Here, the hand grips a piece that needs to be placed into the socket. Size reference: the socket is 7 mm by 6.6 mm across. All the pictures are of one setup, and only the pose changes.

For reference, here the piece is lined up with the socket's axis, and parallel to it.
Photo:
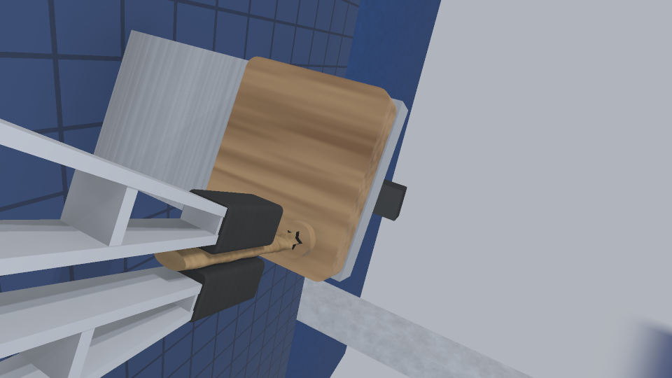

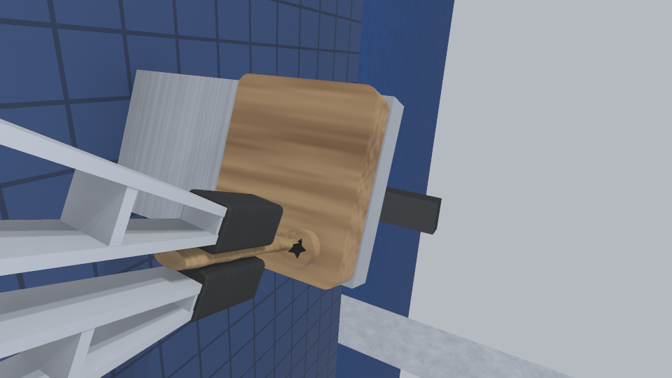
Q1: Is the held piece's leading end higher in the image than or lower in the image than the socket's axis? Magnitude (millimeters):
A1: Higher, 3 mm
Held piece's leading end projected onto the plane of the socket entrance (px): x=291, y=239
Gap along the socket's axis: 0 mm

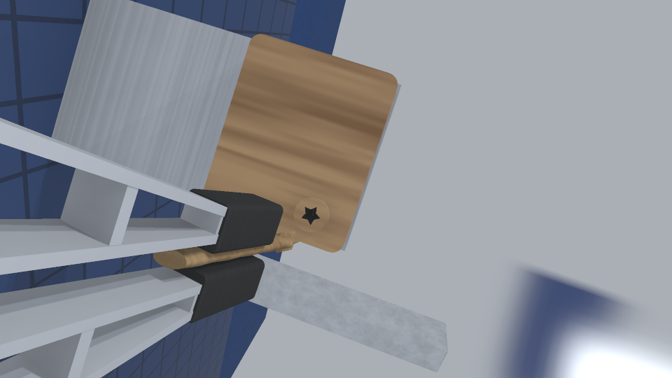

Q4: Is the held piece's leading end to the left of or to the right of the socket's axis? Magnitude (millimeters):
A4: Left, 5 mm
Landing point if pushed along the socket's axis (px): x=297, y=234

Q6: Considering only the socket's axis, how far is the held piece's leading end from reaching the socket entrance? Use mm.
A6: Hard to tell when looking along the axis: roughly 0 to 15 mm. A look from the side would settle it.

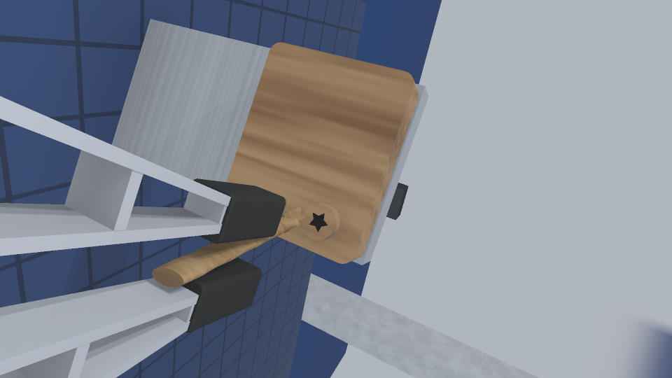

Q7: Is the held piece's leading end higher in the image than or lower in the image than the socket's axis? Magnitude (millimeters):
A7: Higher, 2 mm
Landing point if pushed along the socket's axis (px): x=305, y=215
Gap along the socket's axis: 6 mm

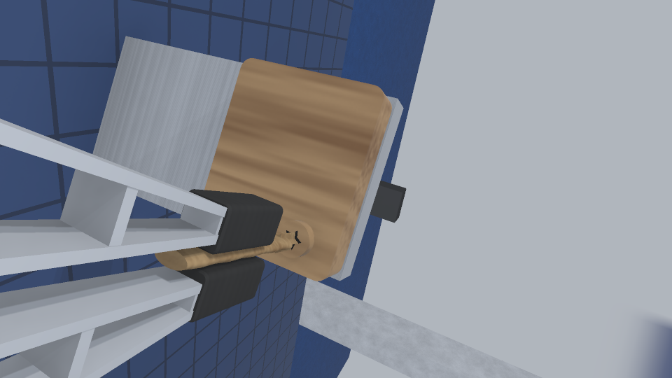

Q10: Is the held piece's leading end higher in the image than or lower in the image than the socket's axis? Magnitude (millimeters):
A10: 0 mm
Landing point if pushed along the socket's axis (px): x=292, y=239
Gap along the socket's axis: 2 mm
